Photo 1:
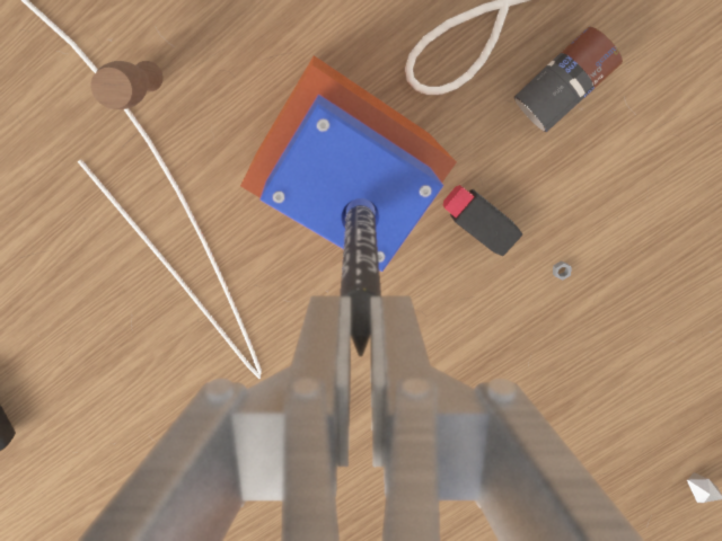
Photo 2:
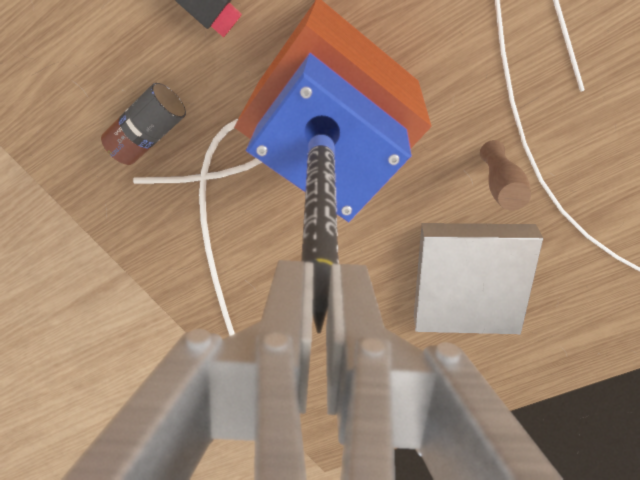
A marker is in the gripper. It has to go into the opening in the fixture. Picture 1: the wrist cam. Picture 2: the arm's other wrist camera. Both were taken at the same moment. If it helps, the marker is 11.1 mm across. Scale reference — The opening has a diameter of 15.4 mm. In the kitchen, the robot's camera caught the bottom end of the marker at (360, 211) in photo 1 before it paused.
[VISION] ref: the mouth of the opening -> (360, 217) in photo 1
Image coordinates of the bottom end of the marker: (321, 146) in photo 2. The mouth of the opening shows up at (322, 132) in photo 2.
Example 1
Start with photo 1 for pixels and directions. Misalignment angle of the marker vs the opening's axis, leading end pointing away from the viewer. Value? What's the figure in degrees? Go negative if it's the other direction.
1
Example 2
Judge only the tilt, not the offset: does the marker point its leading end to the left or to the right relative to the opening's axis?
Right
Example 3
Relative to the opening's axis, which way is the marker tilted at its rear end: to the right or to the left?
Left
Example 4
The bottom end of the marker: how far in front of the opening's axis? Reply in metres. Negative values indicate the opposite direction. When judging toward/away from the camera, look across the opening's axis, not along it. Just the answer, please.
0.0040
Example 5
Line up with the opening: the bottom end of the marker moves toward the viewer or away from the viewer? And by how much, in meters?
Away, 0.0040 m
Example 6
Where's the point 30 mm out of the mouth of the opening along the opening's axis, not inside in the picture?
(365, 242)
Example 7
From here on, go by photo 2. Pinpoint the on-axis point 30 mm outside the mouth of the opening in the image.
(317, 162)
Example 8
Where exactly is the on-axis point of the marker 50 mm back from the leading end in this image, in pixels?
(320, 205)
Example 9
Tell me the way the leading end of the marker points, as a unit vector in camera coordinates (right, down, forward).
[0.01, -0.56, 0.83]
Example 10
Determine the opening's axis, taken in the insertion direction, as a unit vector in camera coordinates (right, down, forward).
[0.07, -0.54, 0.84]
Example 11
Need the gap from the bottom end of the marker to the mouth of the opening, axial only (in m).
0.0051 m
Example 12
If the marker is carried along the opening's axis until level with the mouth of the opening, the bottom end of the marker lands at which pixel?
(321, 141)
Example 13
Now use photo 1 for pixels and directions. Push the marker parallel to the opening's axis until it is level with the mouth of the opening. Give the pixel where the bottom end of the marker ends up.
(359, 207)
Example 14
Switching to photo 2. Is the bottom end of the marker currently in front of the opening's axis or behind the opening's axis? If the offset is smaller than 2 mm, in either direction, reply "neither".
Behind
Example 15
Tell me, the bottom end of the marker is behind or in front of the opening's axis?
Behind
